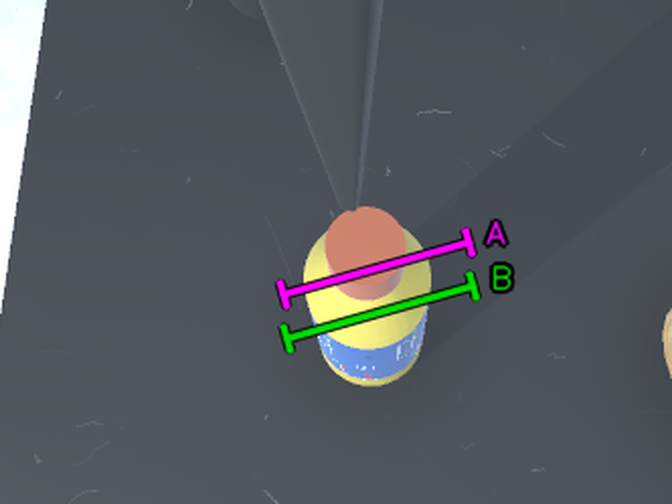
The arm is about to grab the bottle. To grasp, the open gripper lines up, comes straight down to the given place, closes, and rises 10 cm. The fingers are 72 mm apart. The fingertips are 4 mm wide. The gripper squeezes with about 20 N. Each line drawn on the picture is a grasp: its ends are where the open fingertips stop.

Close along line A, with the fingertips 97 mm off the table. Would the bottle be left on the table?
No.
